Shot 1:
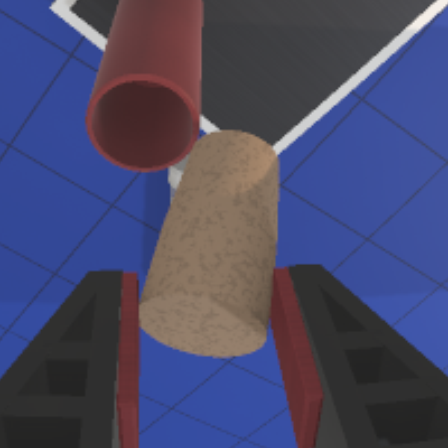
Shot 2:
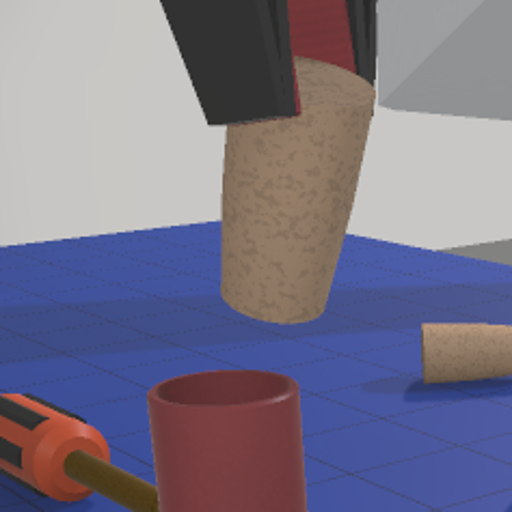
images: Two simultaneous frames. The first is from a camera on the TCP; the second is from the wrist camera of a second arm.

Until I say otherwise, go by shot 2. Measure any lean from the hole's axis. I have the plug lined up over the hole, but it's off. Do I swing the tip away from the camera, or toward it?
Toward the camera.
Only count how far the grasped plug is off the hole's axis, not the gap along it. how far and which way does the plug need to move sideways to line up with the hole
8 mm left
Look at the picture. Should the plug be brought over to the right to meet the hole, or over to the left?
left
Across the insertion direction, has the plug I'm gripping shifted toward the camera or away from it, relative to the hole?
It has shifted away from the camera.
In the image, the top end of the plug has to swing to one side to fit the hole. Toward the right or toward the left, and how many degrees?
Toward the left, 11°
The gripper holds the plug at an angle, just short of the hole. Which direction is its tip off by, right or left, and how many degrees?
Left, 11 degrees
